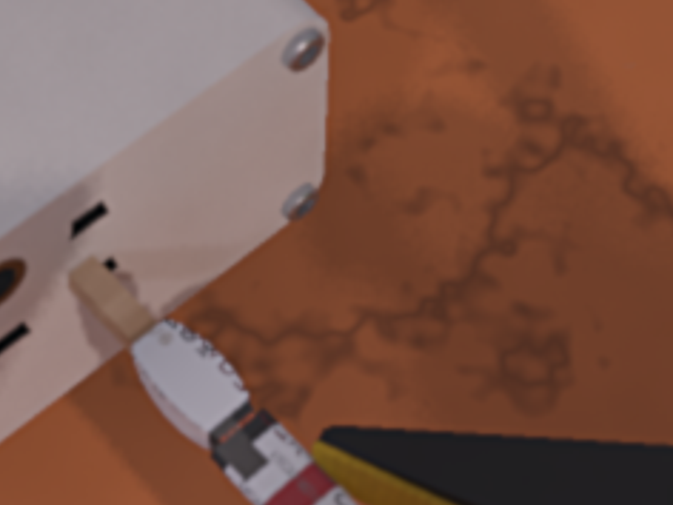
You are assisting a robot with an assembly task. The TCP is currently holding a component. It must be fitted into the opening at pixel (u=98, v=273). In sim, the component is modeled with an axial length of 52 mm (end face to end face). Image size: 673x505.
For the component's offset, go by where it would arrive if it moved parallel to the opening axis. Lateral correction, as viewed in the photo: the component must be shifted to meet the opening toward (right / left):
Right
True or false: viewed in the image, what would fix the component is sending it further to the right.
True
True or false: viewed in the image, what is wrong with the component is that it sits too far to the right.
False
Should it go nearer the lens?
No
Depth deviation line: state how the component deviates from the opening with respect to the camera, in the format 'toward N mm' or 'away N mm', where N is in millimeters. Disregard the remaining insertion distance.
toward 5.5 mm
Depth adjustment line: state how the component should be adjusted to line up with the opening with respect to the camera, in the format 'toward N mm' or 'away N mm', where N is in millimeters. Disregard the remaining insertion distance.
away 5.5 mm
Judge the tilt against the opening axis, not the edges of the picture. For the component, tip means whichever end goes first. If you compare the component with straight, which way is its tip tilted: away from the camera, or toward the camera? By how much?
Toward the camera, 3 degrees
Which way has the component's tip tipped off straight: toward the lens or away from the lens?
Toward the lens, by 3°.
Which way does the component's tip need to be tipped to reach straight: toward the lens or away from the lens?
Away from the lens, by 3°.
